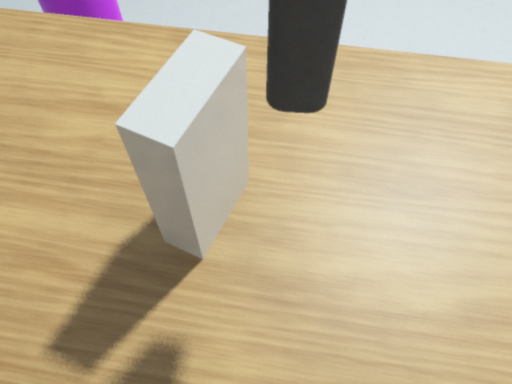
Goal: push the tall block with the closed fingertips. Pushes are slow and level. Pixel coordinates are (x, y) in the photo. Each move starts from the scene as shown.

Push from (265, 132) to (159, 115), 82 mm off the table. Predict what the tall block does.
It starts to tip over.

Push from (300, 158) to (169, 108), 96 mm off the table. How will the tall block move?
It starts to tip over.
